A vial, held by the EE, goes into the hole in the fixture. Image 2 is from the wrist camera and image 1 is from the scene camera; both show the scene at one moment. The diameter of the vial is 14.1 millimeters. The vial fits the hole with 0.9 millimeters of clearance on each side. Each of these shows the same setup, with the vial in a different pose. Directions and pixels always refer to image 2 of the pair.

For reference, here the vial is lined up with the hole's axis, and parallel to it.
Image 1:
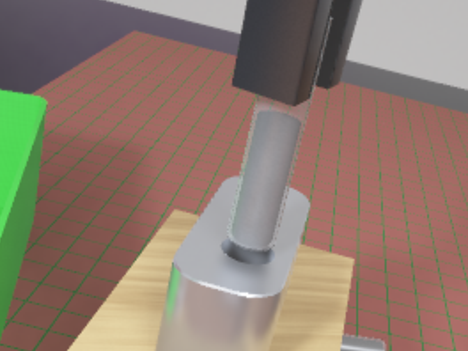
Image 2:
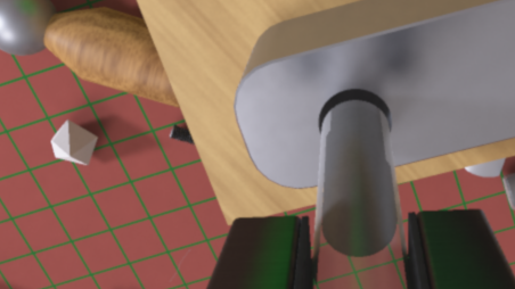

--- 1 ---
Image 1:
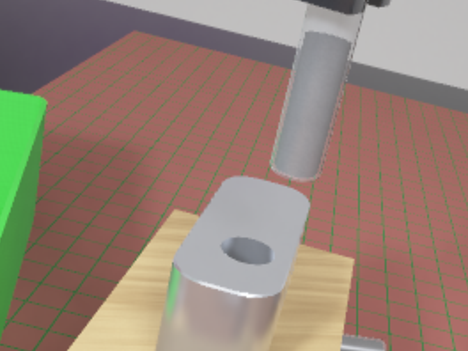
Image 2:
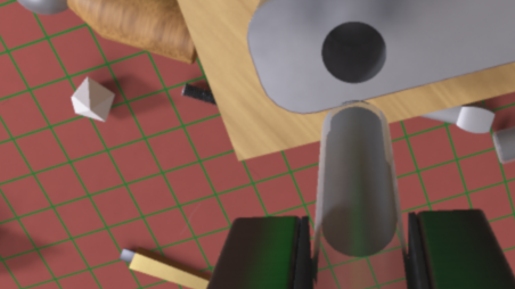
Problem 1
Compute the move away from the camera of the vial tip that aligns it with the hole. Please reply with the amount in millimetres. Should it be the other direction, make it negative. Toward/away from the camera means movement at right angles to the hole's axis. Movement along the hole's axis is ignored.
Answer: -8

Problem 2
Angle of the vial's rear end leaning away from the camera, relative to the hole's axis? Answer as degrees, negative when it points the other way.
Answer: 0

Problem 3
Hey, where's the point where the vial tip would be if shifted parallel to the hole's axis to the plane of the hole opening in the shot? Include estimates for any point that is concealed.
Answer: (353, 83)

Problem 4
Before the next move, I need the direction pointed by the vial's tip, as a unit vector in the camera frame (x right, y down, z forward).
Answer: [-0.02, -0.39, 0.92]
